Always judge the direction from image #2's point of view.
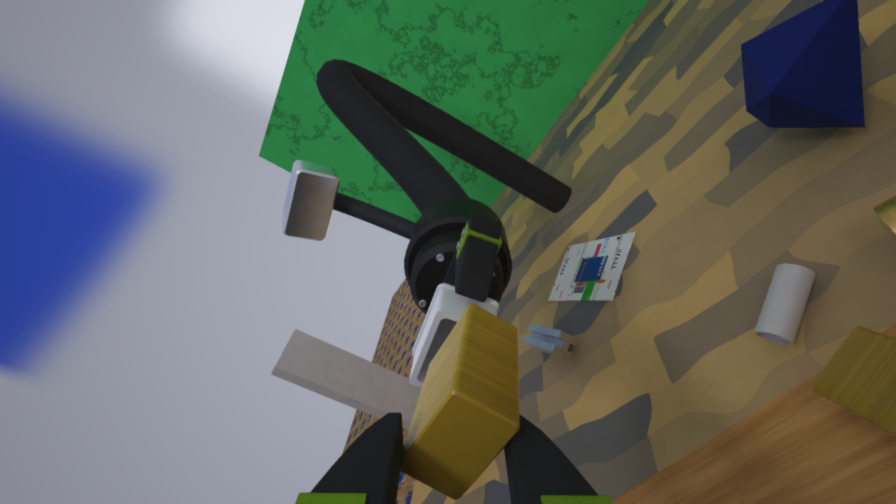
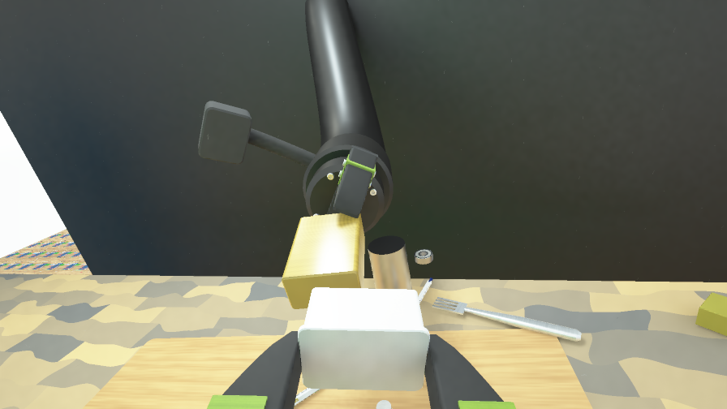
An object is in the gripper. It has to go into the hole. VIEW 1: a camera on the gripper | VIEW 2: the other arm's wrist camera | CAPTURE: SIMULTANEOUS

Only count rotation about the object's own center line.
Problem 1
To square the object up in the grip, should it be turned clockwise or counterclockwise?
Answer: Clockwise
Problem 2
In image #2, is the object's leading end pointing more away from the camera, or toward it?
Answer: Toward
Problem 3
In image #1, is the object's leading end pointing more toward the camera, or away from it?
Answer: Away
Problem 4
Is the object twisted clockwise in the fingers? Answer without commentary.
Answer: No
